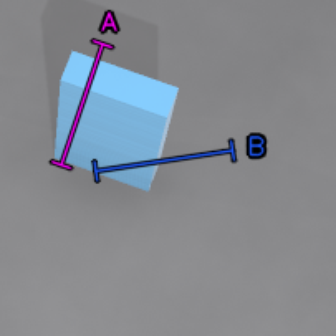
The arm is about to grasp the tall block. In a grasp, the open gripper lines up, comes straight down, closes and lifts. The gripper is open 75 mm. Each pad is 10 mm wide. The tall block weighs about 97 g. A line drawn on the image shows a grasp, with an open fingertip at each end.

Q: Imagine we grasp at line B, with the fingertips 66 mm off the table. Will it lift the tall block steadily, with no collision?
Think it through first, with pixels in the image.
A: Open fingertips: (95, 171) and (232, 150)
Way in: clear.
Between the pads: nothing. They close 4 mm to the side of it.
Answer: No.
